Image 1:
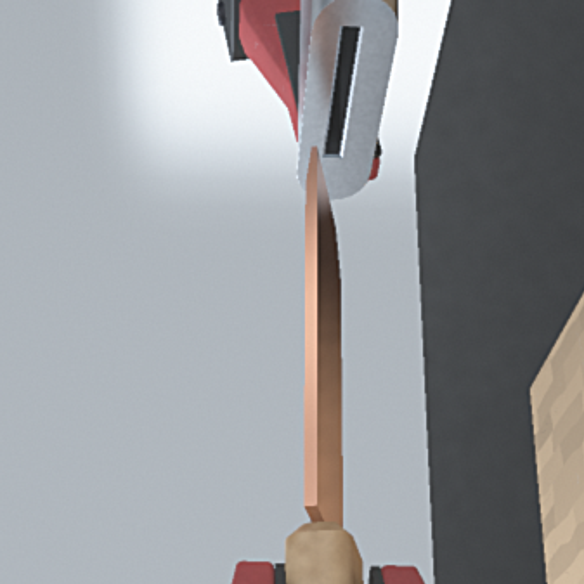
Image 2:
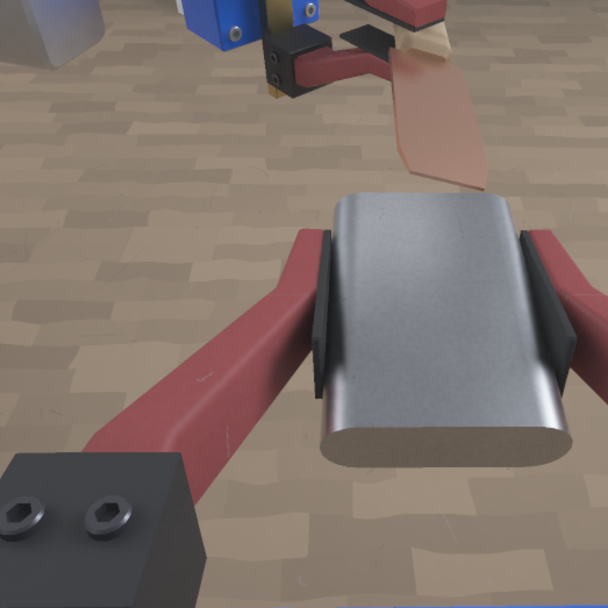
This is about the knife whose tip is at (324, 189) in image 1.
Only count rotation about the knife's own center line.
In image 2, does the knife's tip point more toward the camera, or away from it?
Toward

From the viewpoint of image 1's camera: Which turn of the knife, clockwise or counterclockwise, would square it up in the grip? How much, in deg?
16° clockwise
